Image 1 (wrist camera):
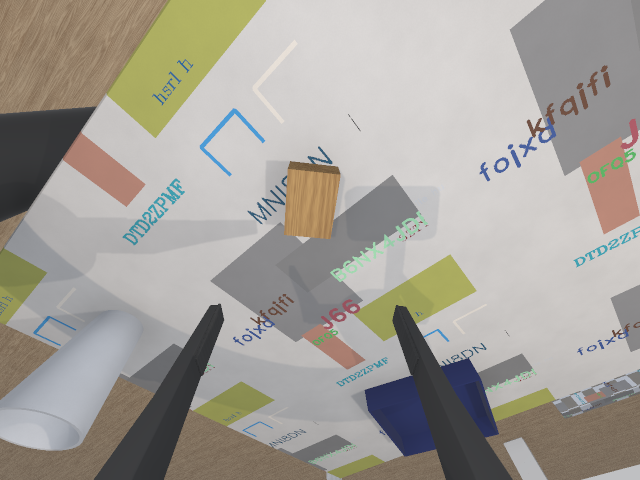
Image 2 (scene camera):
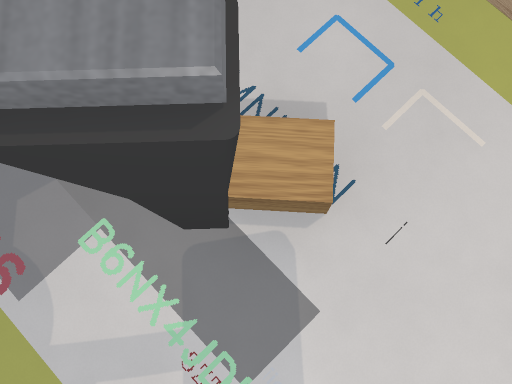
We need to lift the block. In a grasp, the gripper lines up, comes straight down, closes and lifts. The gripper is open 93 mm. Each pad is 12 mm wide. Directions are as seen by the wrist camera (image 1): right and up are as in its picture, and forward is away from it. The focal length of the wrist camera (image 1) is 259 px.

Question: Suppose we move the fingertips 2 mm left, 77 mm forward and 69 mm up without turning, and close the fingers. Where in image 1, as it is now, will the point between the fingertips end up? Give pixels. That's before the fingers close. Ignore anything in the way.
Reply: (311, 204)

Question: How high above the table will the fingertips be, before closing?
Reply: 20 mm

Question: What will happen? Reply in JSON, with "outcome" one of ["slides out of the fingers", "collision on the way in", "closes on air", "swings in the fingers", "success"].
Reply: {"outcome": "success"}

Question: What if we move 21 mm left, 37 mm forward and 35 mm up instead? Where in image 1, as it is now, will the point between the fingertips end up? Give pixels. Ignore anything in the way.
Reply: (280, 246)

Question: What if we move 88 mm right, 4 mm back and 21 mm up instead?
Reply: (475, 274)
